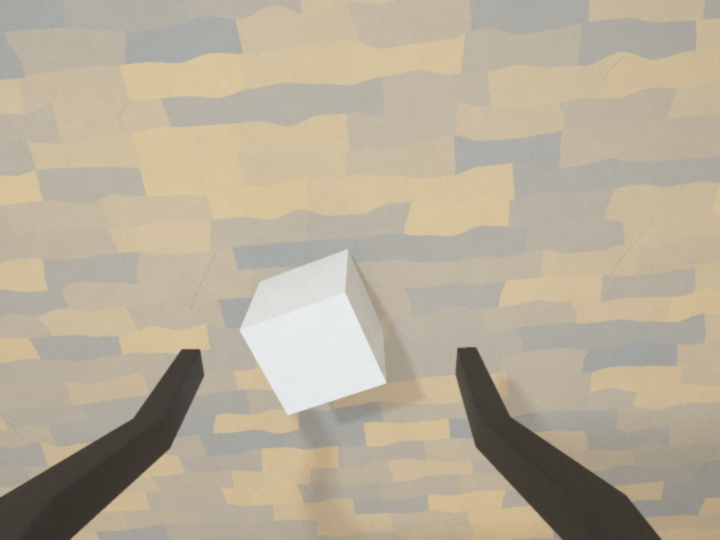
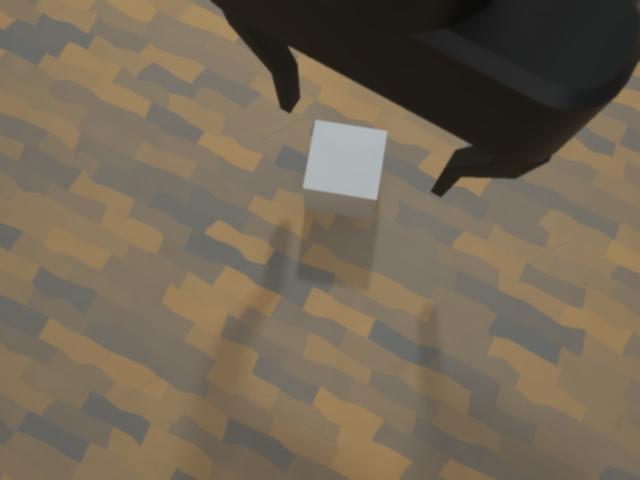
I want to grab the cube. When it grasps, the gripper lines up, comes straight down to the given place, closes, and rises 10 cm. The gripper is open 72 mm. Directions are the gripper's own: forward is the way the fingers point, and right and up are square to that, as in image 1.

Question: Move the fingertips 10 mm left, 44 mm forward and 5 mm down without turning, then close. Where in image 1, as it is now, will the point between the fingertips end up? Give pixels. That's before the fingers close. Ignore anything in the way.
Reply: [310, 304]

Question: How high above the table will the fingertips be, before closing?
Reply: 2 mm

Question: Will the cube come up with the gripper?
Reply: Yes.

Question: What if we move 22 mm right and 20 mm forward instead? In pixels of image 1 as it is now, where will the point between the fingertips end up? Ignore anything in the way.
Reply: [400, 325]

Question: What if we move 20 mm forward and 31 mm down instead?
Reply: [335, 405]
